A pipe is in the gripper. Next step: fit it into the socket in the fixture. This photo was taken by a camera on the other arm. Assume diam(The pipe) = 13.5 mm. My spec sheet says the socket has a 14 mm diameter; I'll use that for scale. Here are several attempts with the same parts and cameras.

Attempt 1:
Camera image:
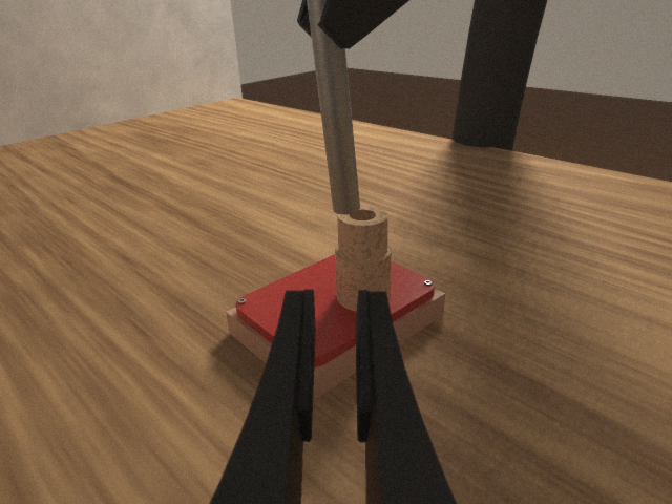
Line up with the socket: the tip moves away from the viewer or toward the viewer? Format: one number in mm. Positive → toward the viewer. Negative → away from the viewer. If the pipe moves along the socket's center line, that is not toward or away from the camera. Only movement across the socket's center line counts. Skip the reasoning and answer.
-10.0

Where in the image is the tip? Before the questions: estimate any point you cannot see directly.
[346, 208]

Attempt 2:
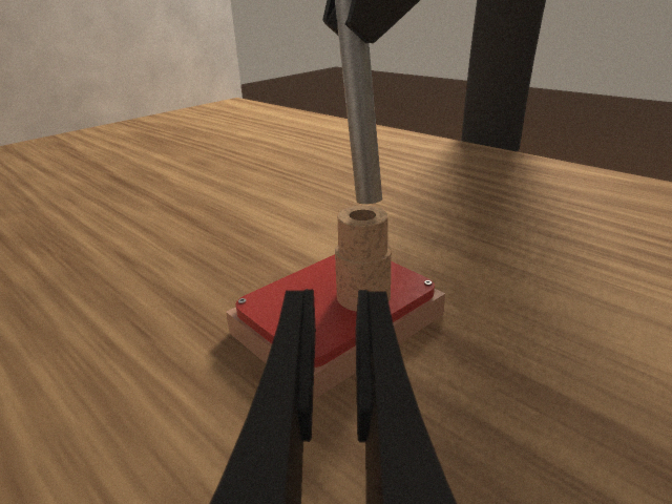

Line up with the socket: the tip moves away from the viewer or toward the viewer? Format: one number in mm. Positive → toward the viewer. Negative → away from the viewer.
+2.3

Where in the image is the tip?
[369, 200]

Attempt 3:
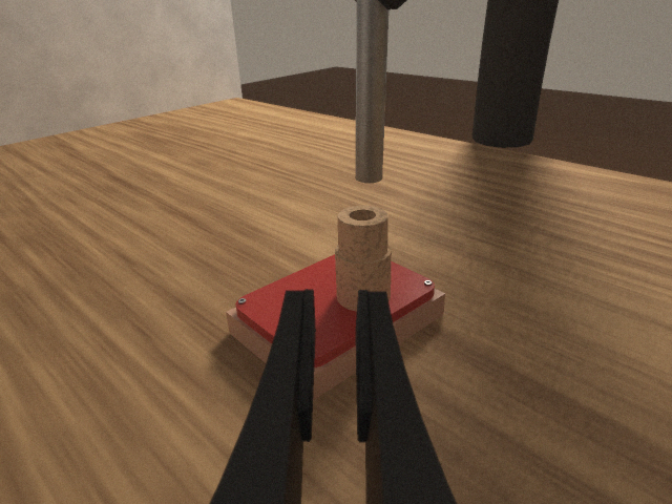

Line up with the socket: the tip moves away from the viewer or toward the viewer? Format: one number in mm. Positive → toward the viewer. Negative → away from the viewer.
-1.1

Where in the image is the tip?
[368, 177]
